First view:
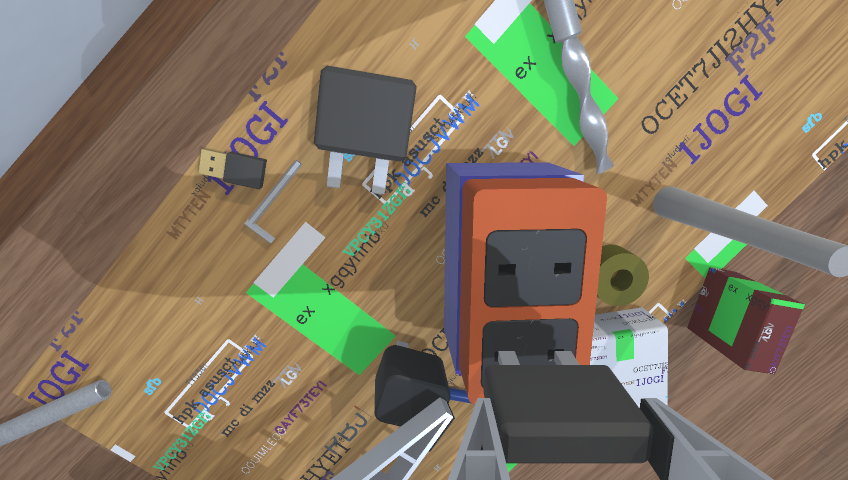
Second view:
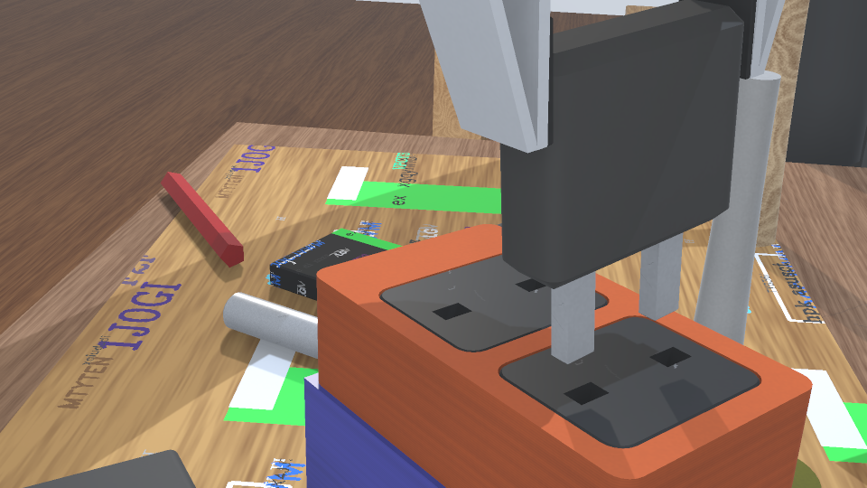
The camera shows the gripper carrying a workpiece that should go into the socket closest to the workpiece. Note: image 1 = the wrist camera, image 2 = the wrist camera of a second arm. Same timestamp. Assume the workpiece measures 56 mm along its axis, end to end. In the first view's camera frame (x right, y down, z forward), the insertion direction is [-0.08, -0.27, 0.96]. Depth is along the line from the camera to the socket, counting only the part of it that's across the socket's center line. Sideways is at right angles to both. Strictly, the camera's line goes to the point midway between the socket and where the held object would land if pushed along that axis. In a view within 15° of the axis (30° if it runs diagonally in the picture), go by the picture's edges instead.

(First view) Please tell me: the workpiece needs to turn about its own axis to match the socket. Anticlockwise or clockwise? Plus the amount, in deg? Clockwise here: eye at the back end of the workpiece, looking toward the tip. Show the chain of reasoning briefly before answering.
Across its tip, its midline runs from (498, 354) to (570, 354)
Matched to the socket, that would run from (498, 354) to (570, 354)
So it's rolled about 0°
Answer: 0°
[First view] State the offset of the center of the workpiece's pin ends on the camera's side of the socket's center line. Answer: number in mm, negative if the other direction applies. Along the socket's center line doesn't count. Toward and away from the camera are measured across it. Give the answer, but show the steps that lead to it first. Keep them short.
The first view: tip at (534, 354), socket at (529, 355)
The second view: tip at (616, 333), socket at (629, 374)
Let g be the gap along the axis, d the offset away from the first view's camera, and s the offset to the right in the first view
s ≈ 1.7 mm
In the first view it looks 0.8 mm out along the axis: 0.55 g + 0.84 d - 0.01 s = 0.8
In the second view it looks 6.8 mm out along the axis: 0.87 g - 0.07 d + 0.49 s = 6.8
Solving: g = 6.6 mm, d = -3.3 mm
Answer: 3.3
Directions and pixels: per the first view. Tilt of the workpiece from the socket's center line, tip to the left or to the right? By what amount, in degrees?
Right, 3°
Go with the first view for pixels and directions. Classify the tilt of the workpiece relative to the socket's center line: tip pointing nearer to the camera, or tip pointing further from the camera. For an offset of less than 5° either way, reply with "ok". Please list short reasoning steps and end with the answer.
Tip at (534, 354)
50 mm back along its center line: (571, 436)
If it were straight, that would be at (584, 439)
The difference has a component of 8.3 px nearer to the camera
At about 2.81 px/mm, that's 8.3 / 2.81 = 3.0 mm
Its back end leans asin(3.0 / 50) = 3° that way, so its tip points further from the camera
Answer: ok
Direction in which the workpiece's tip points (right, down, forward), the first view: [0.00, -0.25, 0.97]
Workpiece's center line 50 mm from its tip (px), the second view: (625, 59)
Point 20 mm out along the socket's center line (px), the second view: (642, 273)
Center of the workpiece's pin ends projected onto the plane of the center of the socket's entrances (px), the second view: (613, 365)
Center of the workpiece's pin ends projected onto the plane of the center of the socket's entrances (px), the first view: (529, 346)
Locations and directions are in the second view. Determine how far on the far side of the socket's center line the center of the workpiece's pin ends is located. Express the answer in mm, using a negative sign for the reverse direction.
2.2
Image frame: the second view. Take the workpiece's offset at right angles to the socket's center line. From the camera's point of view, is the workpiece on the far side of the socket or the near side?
The far side
